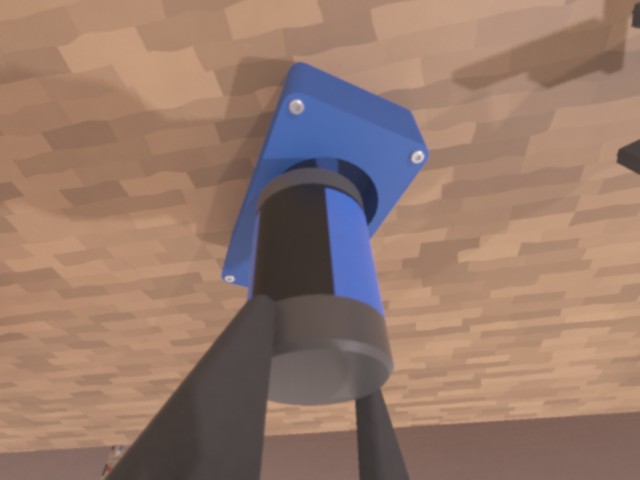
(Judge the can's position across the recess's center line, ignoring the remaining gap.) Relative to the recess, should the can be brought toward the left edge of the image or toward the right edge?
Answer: It should be brought toward the right edge.
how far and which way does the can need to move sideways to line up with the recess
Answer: 6.8 mm right
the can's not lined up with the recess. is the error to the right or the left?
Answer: to the left
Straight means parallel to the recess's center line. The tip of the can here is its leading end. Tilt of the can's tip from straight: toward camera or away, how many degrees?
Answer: Toward, 4°
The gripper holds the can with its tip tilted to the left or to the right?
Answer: The tip is tilted to the left.
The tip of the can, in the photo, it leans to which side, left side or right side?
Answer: left
